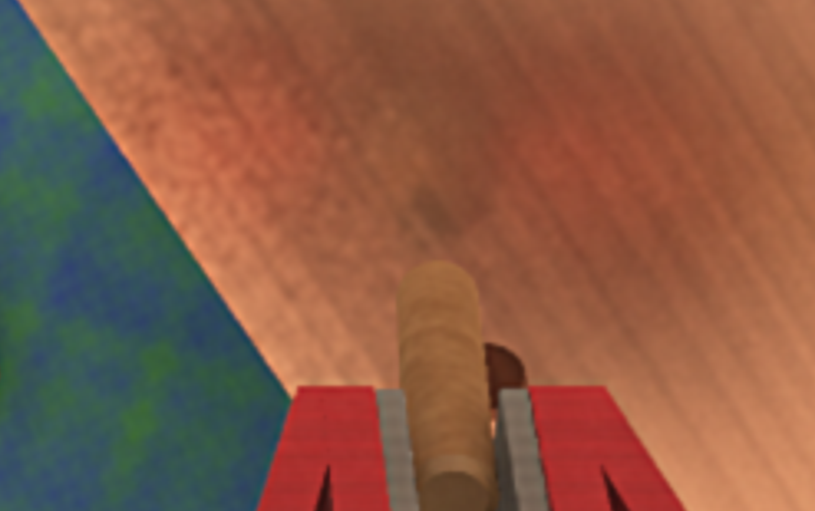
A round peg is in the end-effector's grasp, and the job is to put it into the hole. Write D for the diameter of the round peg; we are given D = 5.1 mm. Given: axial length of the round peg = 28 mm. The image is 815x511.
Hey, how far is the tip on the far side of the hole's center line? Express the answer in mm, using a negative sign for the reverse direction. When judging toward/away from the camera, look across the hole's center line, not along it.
-9

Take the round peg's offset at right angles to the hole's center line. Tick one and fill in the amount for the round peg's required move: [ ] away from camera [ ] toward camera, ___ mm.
Away from camera, 9 mm

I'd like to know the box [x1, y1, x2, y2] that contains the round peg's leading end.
[406, 266, 467, 321]

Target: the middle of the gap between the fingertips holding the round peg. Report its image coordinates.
(446, 435)

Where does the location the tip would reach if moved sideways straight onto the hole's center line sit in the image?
(492, 424)

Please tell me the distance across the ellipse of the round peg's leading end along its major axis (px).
61 px

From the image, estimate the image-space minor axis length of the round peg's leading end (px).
55 px

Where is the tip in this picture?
(436, 294)

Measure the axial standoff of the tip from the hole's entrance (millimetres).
7 mm

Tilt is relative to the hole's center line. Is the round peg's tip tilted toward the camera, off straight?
Yes.

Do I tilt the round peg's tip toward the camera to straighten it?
No.

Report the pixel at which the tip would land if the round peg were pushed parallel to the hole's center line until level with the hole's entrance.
(431, 256)

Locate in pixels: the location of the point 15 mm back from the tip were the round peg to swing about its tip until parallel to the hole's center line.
(449, 380)

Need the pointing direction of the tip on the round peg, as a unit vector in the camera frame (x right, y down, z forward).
[0.07, -0.45, 0.89]

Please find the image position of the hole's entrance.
(485, 382)

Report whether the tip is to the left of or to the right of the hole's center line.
Left

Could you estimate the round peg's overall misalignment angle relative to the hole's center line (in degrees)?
4°
